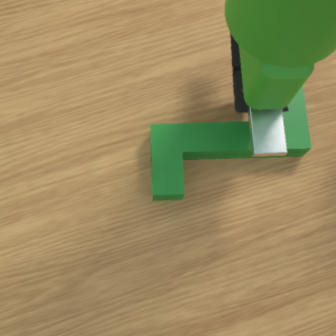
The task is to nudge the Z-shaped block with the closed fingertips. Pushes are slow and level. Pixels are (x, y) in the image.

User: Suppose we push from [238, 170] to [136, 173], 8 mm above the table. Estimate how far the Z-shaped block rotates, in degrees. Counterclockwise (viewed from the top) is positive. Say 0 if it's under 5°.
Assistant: -9

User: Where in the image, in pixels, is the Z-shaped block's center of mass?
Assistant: [227, 140]
